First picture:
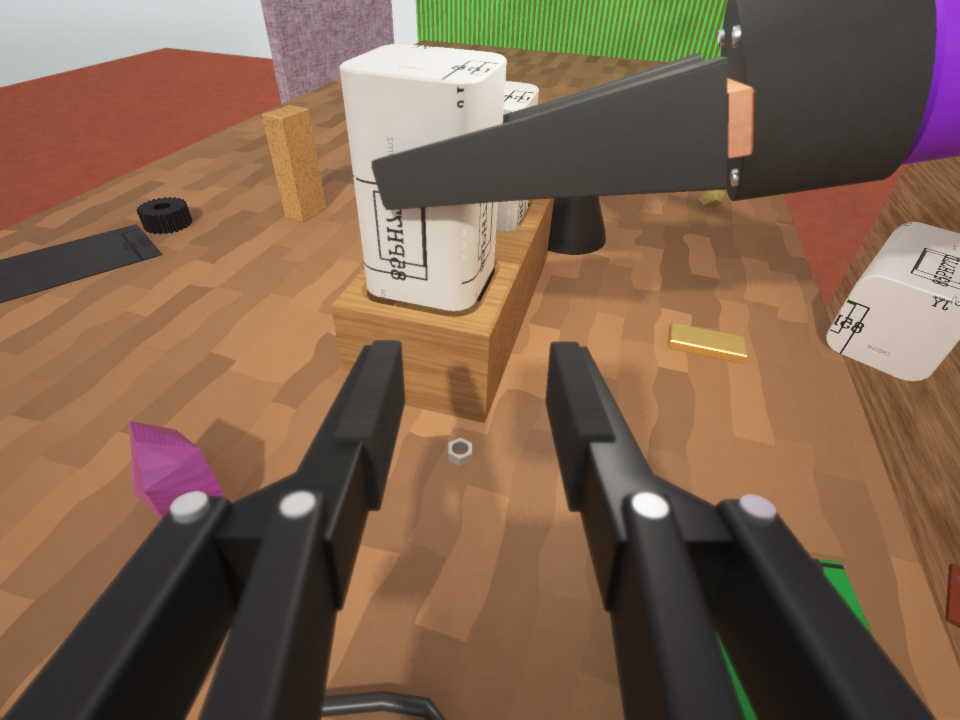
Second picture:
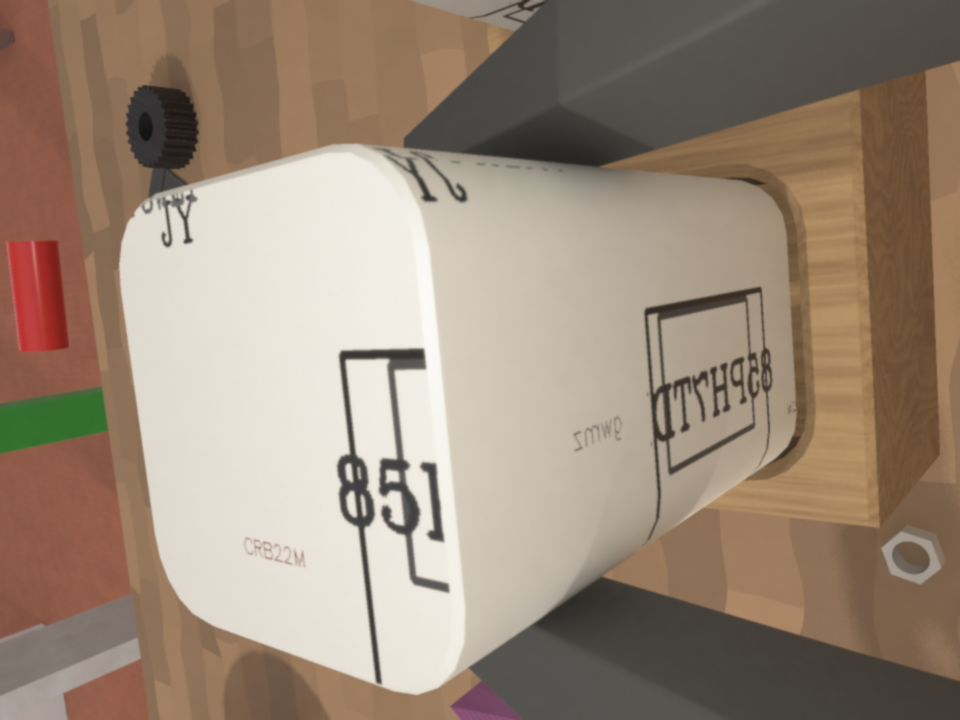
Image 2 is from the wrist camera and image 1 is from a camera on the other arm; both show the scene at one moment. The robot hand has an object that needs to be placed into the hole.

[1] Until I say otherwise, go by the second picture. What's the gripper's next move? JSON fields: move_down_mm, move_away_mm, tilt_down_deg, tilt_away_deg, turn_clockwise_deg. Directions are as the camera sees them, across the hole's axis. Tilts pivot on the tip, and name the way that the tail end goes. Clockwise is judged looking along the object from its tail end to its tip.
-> {"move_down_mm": 0.0, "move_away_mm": -0.1, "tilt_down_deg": 0, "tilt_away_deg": 0, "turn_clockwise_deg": 0}
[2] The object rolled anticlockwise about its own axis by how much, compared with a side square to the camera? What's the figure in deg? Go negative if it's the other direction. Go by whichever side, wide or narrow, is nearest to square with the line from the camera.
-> -10.1
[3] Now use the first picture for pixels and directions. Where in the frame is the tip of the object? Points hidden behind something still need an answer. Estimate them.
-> [432, 275]
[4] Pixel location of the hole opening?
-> [433, 276]
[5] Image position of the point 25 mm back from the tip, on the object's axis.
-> [431, 222]
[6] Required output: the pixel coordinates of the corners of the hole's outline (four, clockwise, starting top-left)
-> [402, 242], [500, 259], [470, 317], [357, 296]
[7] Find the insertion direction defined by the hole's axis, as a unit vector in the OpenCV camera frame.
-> [-0.03, 0.76, 0.65]
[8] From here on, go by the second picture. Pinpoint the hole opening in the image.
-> [657, 328]
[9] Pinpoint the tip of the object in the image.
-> [655, 328]
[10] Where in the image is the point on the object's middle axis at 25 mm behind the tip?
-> [580, 346]
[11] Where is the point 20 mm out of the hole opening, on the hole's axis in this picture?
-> [598, 342]
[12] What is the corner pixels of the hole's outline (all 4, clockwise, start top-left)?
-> [533, 208], [789, 166], [806, 474], [555, 453]
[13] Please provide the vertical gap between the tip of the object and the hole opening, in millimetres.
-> 0.4
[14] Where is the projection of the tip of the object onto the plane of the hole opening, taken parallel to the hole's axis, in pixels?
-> [656, 328]
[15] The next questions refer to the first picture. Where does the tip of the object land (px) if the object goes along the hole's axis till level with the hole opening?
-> [433, 276]
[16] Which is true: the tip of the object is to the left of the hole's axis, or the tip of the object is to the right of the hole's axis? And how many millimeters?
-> 0.0 mm
